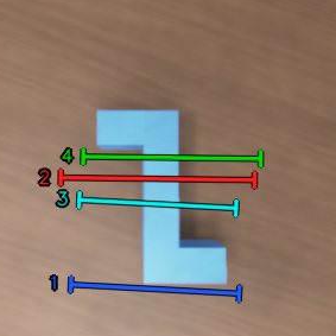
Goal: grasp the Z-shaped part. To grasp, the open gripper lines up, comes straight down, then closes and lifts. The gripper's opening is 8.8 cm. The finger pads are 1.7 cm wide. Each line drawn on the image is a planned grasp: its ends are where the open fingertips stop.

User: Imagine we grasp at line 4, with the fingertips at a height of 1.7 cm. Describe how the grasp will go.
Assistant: It's held firmly, and lifts cleanly.
